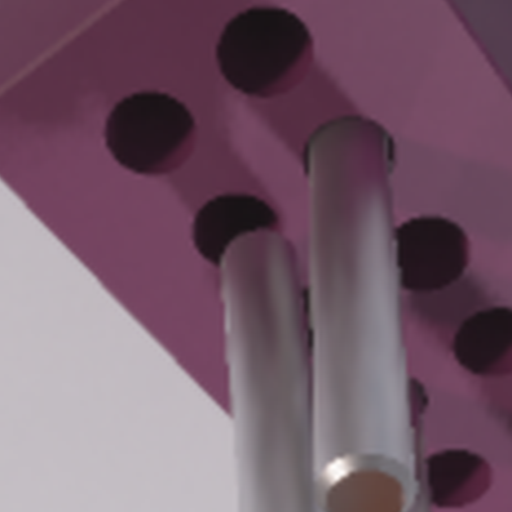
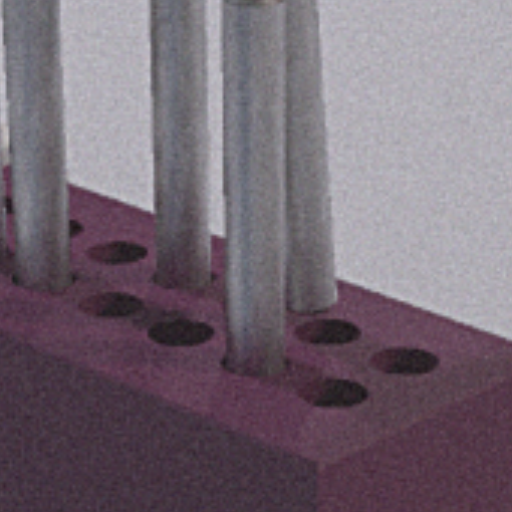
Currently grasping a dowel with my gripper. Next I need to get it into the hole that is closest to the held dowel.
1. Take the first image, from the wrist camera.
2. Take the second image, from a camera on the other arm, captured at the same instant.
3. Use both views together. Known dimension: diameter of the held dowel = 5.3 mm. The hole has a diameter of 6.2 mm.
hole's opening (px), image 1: [236, 231]
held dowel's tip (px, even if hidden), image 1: [259, 258]
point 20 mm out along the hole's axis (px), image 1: [228, 415]
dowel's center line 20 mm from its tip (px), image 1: [278, 448]
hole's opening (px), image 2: [327, 331]
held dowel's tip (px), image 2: [308, 305]
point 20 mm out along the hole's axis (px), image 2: [329, 122]
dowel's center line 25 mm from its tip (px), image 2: [289, 40]
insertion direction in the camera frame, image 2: [0.00, 0.89, 0.46]
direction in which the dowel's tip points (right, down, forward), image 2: [0.07, 0.88, 0.47]
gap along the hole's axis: 0.0025 m
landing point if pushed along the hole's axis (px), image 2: [308, 330]
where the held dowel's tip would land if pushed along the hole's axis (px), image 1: [259, 237]
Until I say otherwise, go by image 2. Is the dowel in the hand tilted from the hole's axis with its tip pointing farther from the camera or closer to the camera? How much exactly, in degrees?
farther, 1 degree
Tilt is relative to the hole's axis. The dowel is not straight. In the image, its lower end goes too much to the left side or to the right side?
right
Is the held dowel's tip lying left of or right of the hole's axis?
left
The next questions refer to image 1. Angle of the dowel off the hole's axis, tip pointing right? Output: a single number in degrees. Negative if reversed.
-4
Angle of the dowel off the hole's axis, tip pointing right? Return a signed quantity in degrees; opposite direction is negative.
-4
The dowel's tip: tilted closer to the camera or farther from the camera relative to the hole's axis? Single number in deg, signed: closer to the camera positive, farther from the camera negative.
0
